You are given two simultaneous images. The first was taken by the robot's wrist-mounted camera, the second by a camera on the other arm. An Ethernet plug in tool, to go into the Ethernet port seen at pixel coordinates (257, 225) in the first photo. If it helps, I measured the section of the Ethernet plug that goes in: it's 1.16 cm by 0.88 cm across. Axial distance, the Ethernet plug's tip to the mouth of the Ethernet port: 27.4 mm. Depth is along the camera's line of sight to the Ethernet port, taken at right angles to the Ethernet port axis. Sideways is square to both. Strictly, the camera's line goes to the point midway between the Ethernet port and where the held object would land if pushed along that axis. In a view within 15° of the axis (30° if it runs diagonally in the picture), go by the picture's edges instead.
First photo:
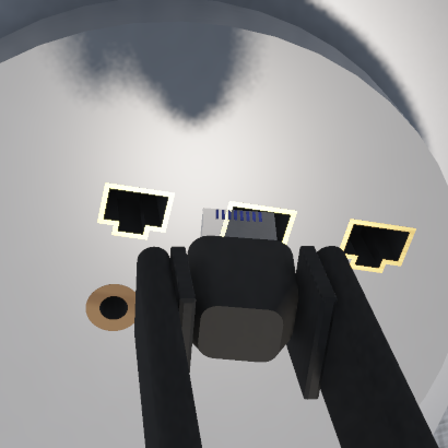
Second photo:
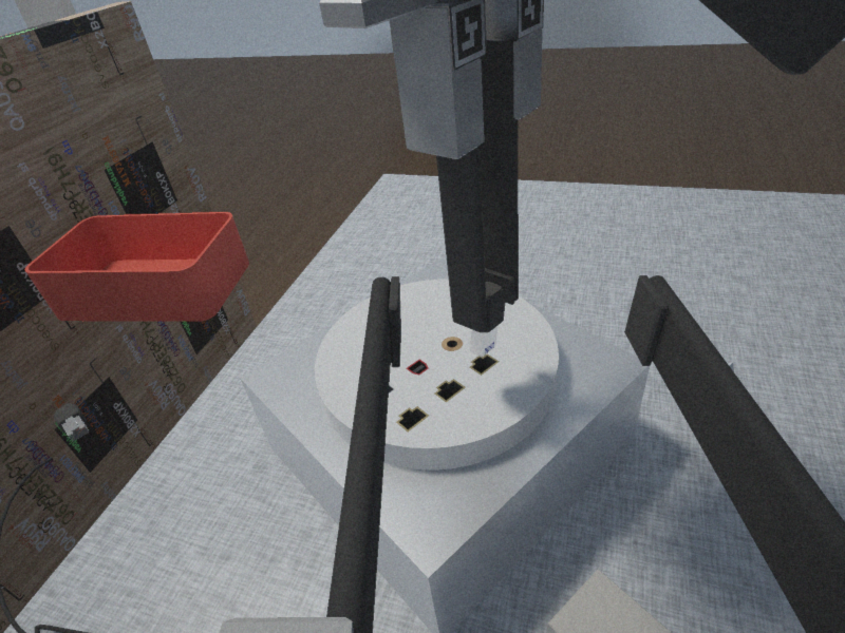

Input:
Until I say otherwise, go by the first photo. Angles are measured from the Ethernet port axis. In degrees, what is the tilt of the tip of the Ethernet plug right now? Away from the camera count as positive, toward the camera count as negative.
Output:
+4°
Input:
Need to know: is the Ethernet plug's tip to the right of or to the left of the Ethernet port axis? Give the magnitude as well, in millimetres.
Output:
Left, 3.7 mm
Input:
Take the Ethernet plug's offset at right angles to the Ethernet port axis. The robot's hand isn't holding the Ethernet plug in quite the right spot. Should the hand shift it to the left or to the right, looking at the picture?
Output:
It should shift it to the right.
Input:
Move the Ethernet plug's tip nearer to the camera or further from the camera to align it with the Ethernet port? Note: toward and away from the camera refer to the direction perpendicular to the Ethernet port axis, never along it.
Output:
Further
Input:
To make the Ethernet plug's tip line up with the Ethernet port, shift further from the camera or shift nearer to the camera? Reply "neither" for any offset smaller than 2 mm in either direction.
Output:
Further
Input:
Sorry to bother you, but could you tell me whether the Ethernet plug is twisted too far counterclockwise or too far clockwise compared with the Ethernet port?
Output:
Counterclockwise
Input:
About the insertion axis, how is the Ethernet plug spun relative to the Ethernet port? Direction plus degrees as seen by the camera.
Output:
CCW 9°
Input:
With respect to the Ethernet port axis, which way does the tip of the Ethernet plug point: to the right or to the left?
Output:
Right
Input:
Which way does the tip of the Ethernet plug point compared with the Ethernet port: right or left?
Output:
Right
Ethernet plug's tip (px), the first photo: (236, 227)
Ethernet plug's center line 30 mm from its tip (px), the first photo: (239, 324)
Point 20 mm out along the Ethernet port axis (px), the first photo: (276, 277)
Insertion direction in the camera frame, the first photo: [-0.01, -0.55, 0.83]
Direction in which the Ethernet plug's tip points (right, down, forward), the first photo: [0.13, -0.53, 0.84]
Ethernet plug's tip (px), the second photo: (483, 349)
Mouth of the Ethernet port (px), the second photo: (450, 390)
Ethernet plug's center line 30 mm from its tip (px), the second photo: (487, 293)
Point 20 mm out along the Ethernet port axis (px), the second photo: (447, 361)
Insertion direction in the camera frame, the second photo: [0.10, 0.77, 0.63]
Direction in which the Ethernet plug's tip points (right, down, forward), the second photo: [0.00, 0.83, 0.55]
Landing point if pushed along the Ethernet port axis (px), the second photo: (484, 389)
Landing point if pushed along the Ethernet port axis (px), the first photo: (214, 160)
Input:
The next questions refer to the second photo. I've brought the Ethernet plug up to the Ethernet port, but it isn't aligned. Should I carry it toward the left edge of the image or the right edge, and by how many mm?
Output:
The left edge, 17.2 mm
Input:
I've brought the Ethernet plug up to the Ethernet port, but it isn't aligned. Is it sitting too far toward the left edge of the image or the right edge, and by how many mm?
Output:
The right edge, 17.2 mm
